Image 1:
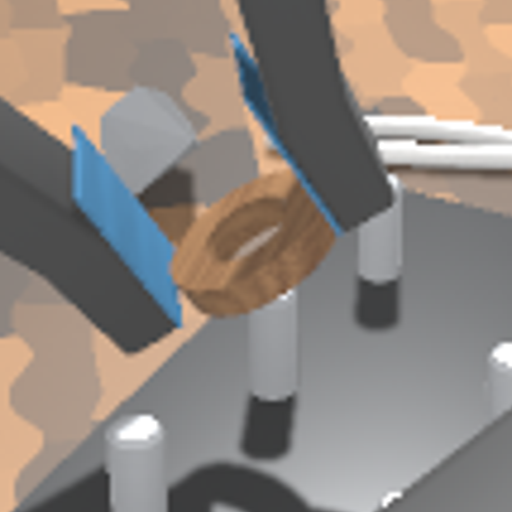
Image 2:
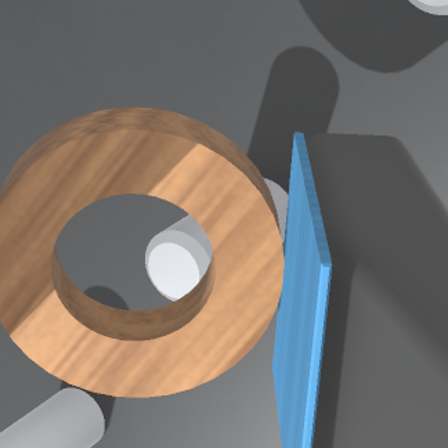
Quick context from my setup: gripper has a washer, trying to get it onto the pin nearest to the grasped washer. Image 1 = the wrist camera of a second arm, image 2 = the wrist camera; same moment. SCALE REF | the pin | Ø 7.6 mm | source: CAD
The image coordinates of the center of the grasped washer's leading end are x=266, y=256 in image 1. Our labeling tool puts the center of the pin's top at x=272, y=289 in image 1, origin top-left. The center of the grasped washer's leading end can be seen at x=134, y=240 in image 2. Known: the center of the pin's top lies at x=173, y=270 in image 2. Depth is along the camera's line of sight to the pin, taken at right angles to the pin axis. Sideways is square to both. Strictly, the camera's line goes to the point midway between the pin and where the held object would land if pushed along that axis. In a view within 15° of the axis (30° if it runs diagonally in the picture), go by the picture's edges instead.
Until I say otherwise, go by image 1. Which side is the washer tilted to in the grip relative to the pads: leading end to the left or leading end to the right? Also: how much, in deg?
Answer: Can't tell exactly from this view: somewhere between 14° left and 16° right. I'd look again from closer, or from another side.
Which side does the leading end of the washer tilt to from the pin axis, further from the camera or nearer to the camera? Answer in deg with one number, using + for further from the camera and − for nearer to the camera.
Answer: 3
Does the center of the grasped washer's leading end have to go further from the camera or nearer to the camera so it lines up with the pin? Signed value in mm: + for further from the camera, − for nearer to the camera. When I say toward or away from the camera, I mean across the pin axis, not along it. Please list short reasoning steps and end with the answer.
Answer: Image 1: leading end at x=266, y=256, pin at x=272, y=289
Image 2: leading end at x=134, y=240, pin at x=173, y=270
Let g be the gap along the axis, d the offset away from image 1's camera, and s the offset to the right in image 1
s ≈ -0.9 mm
In image 1 it looks 4.8 mm out along the axis: 0.85 g + 0.52 d = 4.8
In image 2 it looks -4.1 mm across the axis (down is positive): 0.64 d - 0.77 s = -4.1
Solving: g = 10.2 mm, d = -7.5 mm
=> 7.5
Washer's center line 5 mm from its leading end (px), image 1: x=248, y=231
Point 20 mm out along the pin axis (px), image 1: x=271, y=173
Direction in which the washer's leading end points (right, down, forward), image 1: [0.41, 0.69, 0.60]
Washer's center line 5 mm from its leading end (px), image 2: x=133, y=265
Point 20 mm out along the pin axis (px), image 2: x=54, y=349
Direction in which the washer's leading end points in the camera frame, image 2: [0.10, -0.40, 0.91]
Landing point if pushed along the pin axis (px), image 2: x=193, y=204
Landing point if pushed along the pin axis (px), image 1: x=267, y=315
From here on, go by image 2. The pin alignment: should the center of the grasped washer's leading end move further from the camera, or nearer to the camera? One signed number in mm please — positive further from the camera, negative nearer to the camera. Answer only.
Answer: 6.3
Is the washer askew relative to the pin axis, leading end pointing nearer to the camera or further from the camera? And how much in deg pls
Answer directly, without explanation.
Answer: Further, 23°
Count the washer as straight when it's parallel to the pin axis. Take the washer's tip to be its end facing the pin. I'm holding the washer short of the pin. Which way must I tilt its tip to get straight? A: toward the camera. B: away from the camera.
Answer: A
